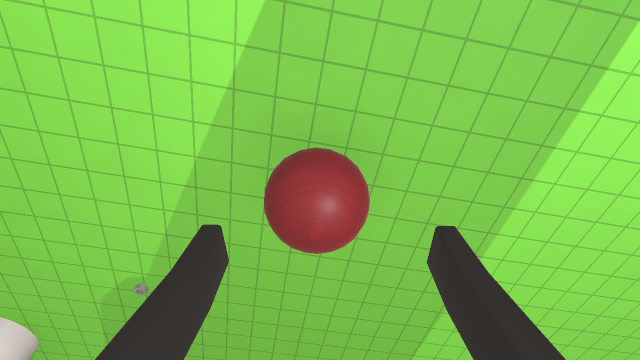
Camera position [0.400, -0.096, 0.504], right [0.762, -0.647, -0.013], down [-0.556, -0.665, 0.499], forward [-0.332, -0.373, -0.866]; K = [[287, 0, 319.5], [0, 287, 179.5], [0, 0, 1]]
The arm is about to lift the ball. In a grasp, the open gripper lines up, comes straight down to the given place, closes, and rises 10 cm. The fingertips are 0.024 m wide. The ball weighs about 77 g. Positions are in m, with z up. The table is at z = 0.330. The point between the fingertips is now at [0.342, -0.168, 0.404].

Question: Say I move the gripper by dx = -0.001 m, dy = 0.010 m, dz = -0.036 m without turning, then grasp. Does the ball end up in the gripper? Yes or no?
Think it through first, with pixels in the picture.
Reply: Open fingertips: [229, 190] and [400, 191]
Their height above the table: 0.039 m
Way in: clear.
The fingers overlap it by 0.024 m from their tips.
Width at the pads: 0.059 m
Once gripped, the pads press on it about 15° from head-on.
Weight: about 77 g
Center of mass: [316, 200], 0.011 m horizontally from the middle of where it's gripped
The pads can hold that.
Answer: Yes
